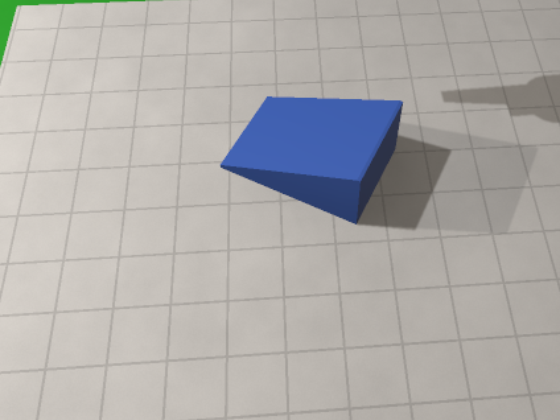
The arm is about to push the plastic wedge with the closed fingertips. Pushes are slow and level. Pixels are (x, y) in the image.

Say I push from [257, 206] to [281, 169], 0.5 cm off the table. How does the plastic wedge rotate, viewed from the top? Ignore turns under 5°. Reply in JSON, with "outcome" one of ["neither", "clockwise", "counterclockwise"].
{"outcome": "clockwise"}
